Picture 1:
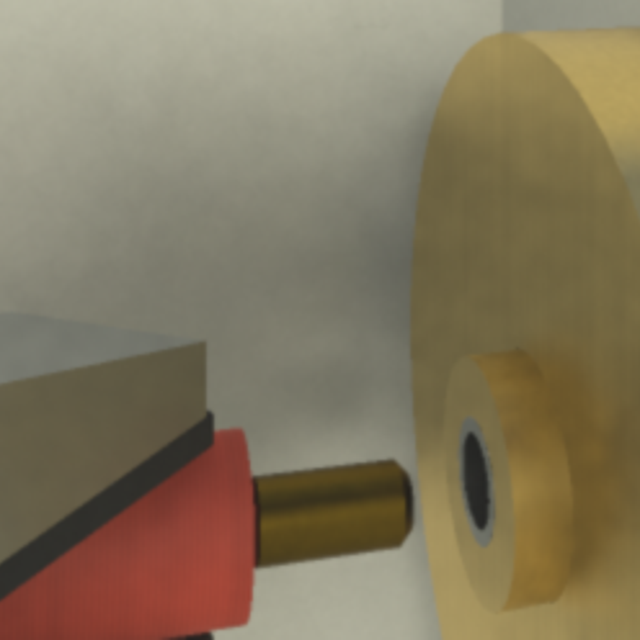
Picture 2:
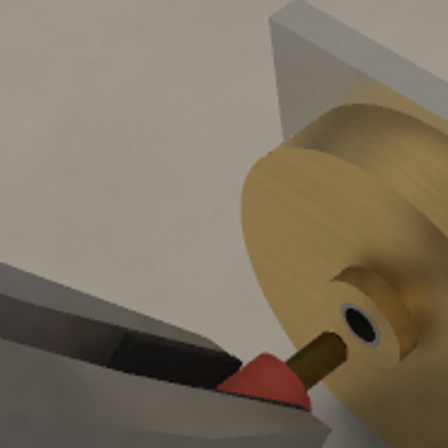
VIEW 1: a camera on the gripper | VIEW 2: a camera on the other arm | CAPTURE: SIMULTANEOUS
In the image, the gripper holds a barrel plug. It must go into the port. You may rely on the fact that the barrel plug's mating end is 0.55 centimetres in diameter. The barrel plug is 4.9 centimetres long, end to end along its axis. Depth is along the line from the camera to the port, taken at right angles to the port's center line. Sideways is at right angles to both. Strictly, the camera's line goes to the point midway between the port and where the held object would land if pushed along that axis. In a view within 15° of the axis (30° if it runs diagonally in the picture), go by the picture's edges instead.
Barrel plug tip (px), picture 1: (407, 501)
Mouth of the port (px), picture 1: (476, 480)
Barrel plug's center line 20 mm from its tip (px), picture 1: (96, 543)
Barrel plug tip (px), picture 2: (338, 343)
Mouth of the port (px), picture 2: (360, 325)
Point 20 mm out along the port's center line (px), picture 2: (264, 403)
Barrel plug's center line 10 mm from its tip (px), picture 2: (289, 381)
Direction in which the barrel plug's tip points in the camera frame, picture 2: [0.67, -0.54, 0.50]
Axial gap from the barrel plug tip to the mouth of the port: 5.1 mm
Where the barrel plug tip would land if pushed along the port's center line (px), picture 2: (362, 324)
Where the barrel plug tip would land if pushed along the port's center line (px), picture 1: (478, 489)
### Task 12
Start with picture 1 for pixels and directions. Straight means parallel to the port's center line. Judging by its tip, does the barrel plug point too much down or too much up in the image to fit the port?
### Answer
down
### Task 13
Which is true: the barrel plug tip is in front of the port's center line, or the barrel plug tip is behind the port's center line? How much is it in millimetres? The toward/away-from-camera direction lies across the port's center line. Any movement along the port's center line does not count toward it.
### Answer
In front, 0.3 mm
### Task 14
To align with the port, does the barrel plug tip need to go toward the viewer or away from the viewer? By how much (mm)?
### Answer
Away, 0.3 mm
